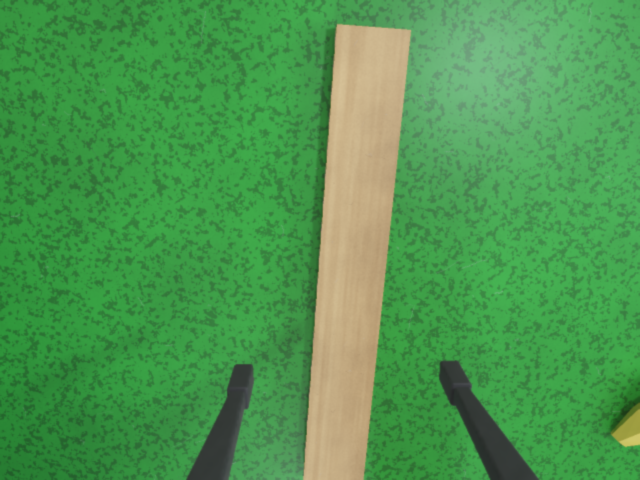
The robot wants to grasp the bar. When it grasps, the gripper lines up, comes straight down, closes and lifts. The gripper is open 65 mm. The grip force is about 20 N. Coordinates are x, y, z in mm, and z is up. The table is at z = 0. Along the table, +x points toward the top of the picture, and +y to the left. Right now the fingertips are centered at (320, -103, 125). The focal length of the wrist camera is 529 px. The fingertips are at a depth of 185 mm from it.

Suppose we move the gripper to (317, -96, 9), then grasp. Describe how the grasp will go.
A finger hits the bar on the way in.
